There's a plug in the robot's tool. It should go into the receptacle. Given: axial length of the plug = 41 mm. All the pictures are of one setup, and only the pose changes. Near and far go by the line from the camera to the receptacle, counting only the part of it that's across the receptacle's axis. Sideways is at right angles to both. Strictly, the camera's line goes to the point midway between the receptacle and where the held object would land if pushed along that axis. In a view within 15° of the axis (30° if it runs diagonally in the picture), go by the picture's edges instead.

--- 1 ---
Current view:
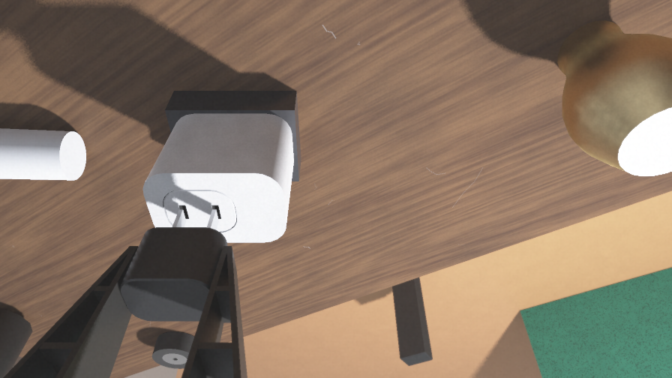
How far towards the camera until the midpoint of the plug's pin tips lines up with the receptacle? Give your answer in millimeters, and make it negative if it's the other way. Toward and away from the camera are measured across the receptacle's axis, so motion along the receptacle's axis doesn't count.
0

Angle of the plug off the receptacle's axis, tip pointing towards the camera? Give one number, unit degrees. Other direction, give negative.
0

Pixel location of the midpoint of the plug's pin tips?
(199,215)

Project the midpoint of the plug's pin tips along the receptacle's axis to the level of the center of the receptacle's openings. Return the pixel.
(200,212)

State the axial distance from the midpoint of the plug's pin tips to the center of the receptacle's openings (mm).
2 mm

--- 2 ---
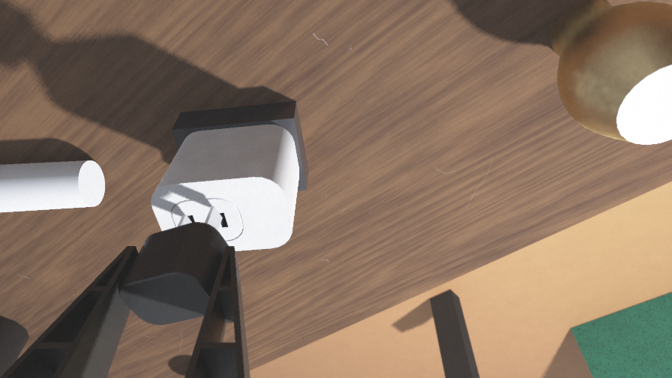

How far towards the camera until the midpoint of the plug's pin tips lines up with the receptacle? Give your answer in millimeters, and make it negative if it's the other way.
-5

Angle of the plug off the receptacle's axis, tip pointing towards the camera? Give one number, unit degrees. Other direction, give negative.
3

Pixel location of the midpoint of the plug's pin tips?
(202,215)

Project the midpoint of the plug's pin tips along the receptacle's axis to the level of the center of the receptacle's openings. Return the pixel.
(204,210)

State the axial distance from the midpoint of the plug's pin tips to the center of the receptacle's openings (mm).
3 mm
